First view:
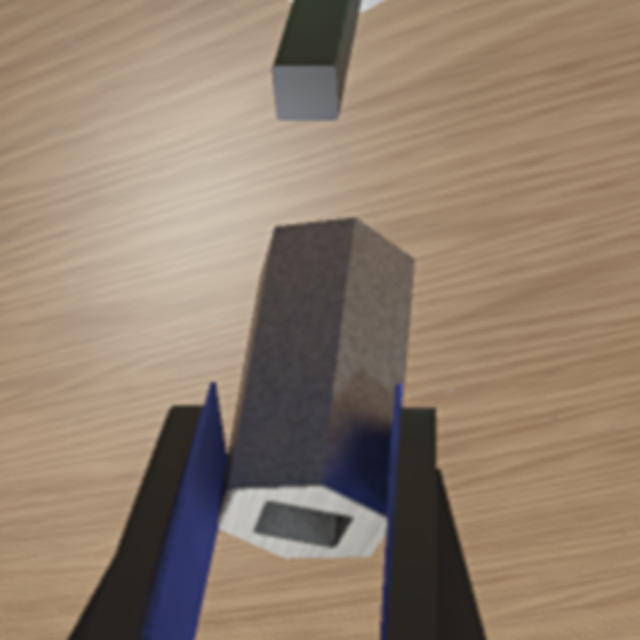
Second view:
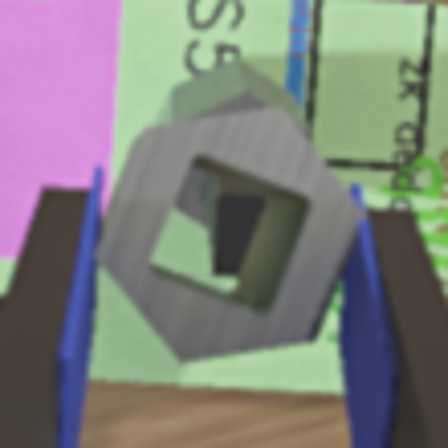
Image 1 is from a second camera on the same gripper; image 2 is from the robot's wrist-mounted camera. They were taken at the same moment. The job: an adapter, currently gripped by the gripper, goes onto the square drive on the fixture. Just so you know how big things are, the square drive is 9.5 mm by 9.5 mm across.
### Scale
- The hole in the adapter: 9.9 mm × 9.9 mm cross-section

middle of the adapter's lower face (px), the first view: (336, 265)
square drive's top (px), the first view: (305, 93)
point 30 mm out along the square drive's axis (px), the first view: (275, 220)
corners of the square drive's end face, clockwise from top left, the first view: (270, 66), (335, 65), (339, 120), (276, 120)
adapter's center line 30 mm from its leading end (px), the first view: (308, 473)
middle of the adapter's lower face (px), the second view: (202, 226)
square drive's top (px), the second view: (256, 237)
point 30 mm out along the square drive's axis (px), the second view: (272, 305)
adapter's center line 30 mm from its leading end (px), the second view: (224, 233)
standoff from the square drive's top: 29.8 mm
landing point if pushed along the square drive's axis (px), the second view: (195, 168)
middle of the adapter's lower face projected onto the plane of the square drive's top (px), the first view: (356, 135)

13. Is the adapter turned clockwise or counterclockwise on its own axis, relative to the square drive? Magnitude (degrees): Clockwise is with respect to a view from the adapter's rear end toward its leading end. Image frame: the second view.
clockwise, 18°

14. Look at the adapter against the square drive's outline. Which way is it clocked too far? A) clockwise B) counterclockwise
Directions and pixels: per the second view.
A

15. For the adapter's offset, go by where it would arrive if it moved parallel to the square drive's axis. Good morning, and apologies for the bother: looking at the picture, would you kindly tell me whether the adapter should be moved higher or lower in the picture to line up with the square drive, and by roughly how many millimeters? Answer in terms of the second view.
Lower, by 7.8 mm

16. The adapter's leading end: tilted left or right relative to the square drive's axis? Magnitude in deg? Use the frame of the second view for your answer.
left, 2°

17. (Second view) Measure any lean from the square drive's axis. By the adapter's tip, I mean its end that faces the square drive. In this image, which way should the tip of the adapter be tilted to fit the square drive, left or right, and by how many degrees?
Right, 2 degrees

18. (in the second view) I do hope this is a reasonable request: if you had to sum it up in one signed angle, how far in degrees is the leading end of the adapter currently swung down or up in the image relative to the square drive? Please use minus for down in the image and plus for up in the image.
-11°

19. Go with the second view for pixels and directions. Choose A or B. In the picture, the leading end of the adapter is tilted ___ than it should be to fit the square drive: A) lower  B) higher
A
